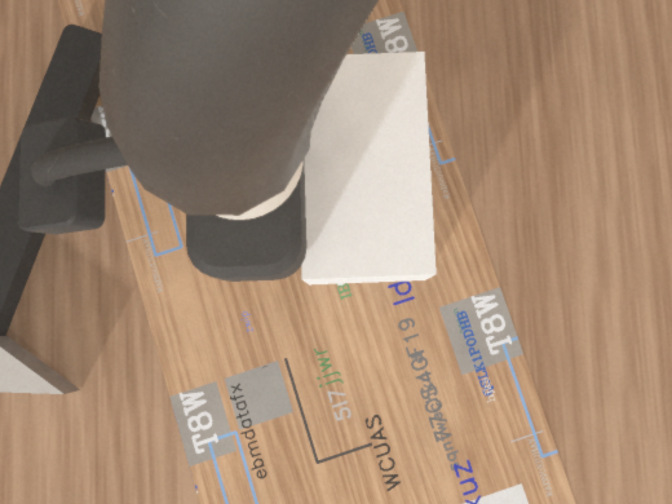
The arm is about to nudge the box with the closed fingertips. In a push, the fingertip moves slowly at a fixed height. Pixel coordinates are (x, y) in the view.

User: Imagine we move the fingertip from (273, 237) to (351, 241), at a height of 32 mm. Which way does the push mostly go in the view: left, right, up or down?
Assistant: right

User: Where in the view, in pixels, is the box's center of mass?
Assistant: (363, 174)

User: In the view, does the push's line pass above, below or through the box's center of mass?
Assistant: Below it

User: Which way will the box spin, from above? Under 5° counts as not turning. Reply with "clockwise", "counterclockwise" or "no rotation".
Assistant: counterclockwise
